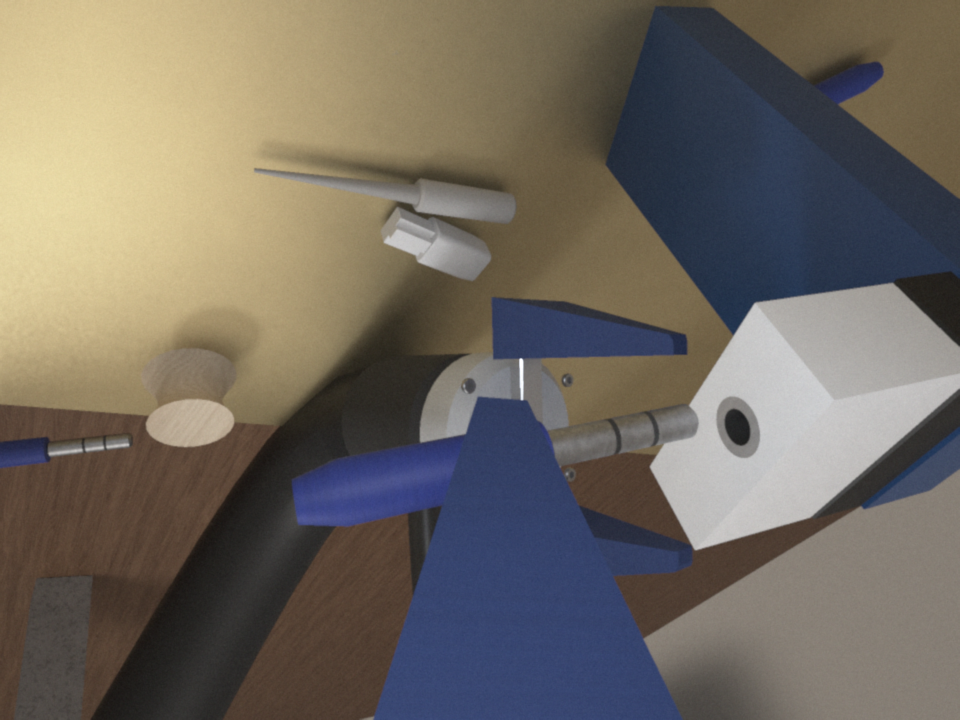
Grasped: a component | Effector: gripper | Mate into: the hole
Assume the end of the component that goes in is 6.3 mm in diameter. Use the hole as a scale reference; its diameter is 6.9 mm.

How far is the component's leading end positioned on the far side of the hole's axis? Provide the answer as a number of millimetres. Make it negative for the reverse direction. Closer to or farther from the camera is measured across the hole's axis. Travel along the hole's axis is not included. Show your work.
Tip at x=691, y=419, hole at x=737, y=427
Gap along the axis ≈ 7.7 mm
Pushed straight in, it lands at x=725, y=412
Its miss has a component of 7.8 px away from the camera
Scale that way ≈ 3.49 px/mm
Offset = 7.8 / 3.49 = 2.2 mm
Answer: +2.2
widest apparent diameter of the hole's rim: 38 px
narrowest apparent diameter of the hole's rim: 24 px
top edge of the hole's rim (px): x=732, y=408
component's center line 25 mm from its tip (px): x=568, y=445
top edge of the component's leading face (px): x=687, y=408
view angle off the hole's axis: 52°
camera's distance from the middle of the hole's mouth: 12.2 cm
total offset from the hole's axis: 3.8 mm
